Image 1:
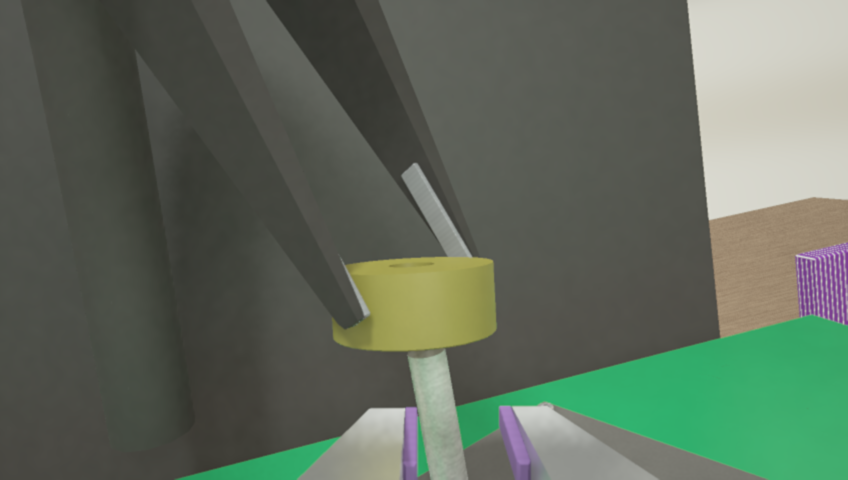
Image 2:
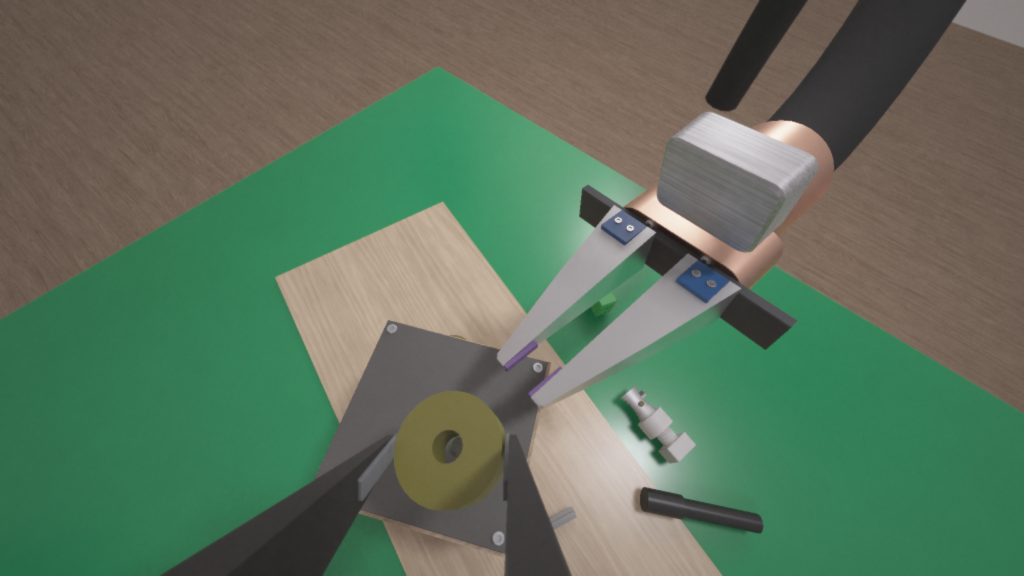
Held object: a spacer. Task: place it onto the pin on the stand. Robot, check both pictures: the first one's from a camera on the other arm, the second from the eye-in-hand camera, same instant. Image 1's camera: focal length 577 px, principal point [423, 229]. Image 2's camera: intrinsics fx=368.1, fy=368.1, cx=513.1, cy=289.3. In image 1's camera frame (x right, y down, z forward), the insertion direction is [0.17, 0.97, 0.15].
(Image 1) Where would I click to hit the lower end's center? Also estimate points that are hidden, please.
[415, 331]

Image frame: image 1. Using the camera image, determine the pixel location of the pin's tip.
[425, 345]

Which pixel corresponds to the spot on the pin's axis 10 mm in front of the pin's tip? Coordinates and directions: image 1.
[418, 306]

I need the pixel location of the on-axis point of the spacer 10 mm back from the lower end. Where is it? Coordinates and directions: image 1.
[412, 290]

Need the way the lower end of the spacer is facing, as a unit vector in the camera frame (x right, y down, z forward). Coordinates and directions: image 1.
[0.05, 1.00, 0.03]

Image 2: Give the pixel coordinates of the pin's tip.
[459, 445]

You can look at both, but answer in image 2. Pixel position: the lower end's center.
[458, 451]

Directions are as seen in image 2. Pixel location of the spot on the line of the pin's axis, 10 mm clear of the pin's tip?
[457, 442]

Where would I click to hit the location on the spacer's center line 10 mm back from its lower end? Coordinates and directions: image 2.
[452, 448]

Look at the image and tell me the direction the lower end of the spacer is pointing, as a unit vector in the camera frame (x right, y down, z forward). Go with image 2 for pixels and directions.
[0.12, 0.48, 0.87]

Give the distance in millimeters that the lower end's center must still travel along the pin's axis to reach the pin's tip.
3.4 mm

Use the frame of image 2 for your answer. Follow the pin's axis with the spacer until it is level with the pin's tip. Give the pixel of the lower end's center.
[459, 451]

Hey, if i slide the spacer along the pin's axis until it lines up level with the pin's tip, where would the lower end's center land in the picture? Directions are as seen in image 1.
[417, 344]

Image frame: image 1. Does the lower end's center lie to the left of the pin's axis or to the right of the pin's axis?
left

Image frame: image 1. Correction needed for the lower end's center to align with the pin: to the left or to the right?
right

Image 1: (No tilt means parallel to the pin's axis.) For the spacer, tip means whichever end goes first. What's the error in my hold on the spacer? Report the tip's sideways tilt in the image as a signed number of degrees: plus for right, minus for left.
-7.2°

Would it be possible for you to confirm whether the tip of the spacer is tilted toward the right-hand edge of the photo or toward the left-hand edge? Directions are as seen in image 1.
It is tilted toward the left-hand edge.

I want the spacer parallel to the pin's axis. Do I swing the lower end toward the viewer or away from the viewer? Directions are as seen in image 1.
away

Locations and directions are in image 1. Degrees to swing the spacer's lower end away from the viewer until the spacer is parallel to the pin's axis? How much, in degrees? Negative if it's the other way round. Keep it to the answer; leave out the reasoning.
+6.7

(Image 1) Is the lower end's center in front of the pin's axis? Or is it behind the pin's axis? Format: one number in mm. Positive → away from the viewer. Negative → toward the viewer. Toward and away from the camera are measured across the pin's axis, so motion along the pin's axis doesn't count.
+1.6
